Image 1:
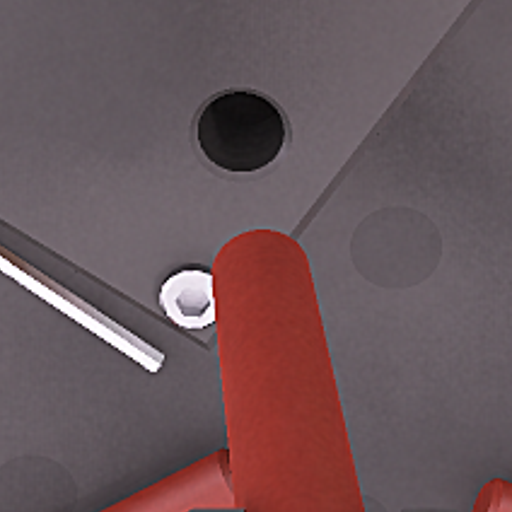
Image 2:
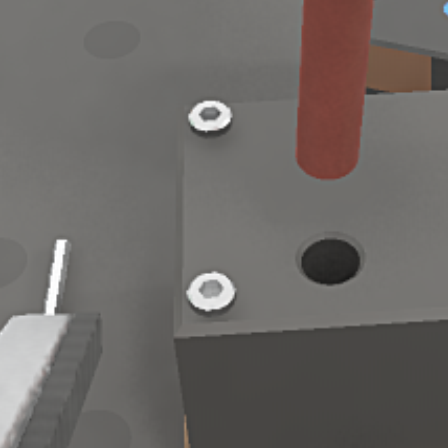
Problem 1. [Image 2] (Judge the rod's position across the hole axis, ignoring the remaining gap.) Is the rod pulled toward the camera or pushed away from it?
pulled

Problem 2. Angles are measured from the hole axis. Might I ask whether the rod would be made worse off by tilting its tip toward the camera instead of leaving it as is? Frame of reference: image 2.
No

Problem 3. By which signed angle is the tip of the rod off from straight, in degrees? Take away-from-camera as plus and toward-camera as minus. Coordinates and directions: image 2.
+5.1°

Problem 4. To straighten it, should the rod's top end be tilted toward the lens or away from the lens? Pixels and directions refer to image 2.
Away from the lens, 5.1 degrees.

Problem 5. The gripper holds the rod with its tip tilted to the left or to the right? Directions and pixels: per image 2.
The tip is tilted to the left.
